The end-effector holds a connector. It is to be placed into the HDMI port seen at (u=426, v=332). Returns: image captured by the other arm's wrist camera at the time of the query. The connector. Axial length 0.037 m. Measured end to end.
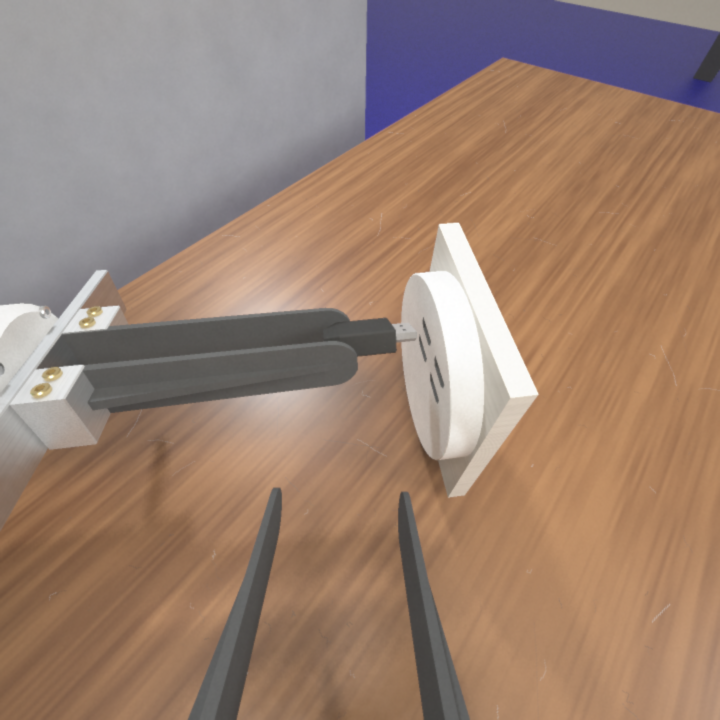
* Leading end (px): (412, 332)
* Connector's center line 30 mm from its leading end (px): (341, 339)
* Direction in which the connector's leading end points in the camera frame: [0.99, -0.11, 0.08]
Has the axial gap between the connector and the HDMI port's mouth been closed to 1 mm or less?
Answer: No
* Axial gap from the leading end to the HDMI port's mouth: 0.0072 m
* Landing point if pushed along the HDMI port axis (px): (429, 330)
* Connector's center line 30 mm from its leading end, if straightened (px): (341, 339)
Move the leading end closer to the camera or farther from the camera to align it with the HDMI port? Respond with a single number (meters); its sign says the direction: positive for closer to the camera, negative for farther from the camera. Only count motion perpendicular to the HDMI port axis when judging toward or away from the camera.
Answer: -0.0058
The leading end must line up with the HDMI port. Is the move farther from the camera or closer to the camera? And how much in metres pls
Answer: Farther, 0.0058 m
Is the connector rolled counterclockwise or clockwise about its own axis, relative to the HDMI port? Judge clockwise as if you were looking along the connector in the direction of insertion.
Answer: Counterclockwise
